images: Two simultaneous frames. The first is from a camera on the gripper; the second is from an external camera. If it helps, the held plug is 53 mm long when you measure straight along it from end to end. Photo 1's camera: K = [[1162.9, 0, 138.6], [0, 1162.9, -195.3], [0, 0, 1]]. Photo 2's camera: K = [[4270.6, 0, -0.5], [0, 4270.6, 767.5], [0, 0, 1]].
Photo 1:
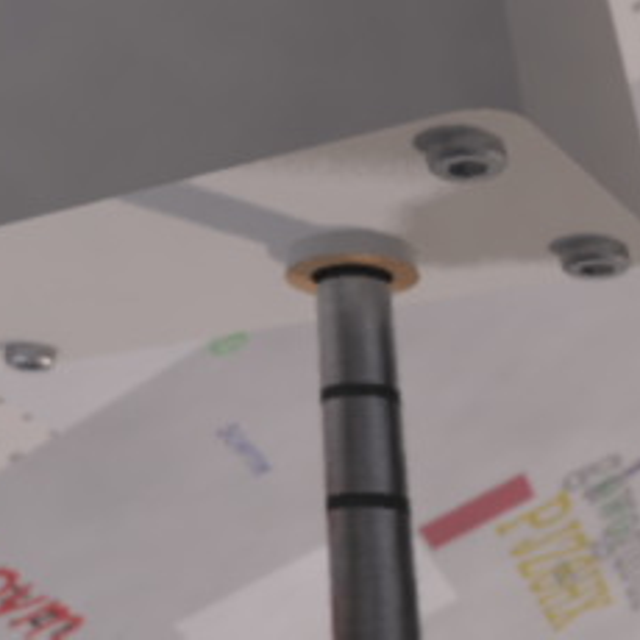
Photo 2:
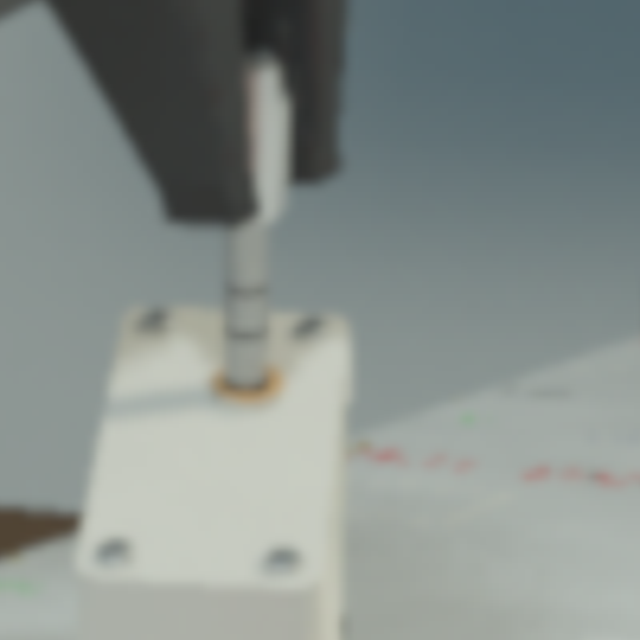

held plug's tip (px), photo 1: (352, 277)
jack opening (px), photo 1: (351, 277)
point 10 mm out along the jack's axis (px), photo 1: (360, 405)
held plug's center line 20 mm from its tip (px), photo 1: (371, 554)
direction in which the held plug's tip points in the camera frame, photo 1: [0.05, -0.77, 0.64]
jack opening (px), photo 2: (247, 382)
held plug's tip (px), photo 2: (245, 380)
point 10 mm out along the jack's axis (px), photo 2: (247, 324)
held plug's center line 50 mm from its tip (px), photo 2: (251, 82)
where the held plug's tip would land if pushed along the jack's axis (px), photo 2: (245, 381)
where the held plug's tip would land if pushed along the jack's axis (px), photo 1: (352, 275)
